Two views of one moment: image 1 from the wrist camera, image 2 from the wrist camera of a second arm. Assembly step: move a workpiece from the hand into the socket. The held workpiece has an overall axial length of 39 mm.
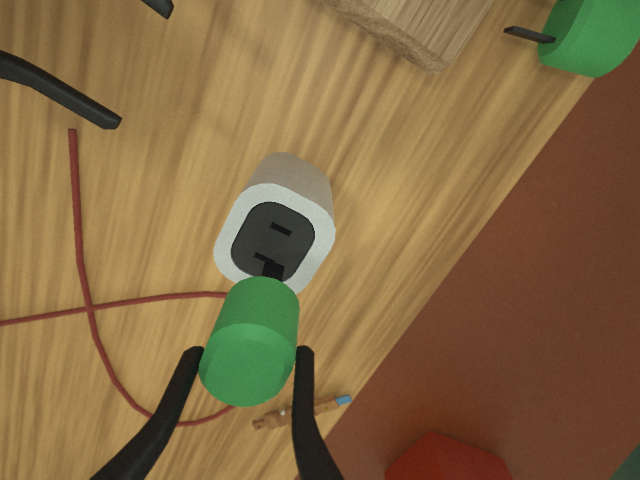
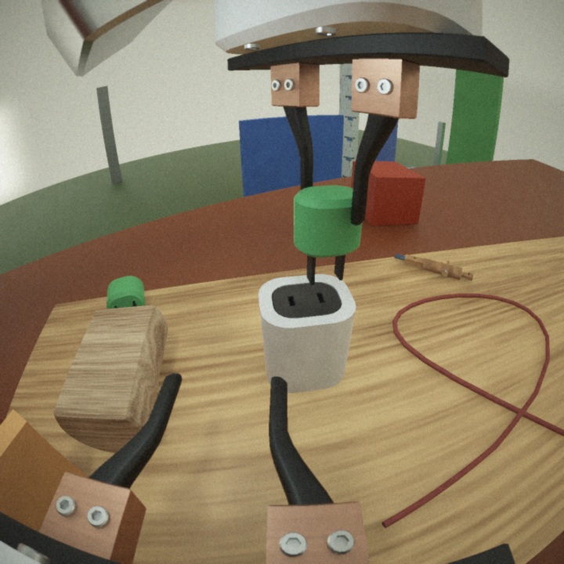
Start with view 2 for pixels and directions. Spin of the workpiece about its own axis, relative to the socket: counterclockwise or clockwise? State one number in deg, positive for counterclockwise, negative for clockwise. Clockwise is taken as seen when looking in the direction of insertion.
+6
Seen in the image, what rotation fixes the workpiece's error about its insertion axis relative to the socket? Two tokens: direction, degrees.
clockwise 6
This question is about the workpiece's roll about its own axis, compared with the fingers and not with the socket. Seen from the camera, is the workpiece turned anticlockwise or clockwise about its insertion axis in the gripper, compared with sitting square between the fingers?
Clockwise
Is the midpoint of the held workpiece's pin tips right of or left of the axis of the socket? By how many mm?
7.3 mm right
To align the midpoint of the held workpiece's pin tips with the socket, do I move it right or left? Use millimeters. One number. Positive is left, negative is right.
+7.3
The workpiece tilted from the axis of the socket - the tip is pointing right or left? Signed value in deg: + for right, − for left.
0
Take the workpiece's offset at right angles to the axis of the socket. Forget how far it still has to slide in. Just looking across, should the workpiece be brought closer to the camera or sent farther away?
closer
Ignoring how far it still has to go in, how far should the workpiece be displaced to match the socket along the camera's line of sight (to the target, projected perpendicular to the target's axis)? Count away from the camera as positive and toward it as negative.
-5.5 mm
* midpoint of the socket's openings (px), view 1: (272, 245)
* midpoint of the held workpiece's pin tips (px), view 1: (268, 279)
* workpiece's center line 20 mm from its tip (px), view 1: (257, 320)
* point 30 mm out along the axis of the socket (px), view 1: (257, 300)
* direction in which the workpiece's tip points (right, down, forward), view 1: [0.00, -0.46, 0.89]
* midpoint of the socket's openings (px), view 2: (306, 298)
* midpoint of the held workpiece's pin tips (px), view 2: (324, 279)
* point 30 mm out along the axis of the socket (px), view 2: (307, 235)
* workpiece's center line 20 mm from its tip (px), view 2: (327, 237)
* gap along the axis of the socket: 6.7 mm
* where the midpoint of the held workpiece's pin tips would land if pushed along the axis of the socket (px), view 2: (323, 291)
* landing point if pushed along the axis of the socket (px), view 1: (270, 268)
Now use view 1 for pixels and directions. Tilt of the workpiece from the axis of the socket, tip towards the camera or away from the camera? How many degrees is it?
0°
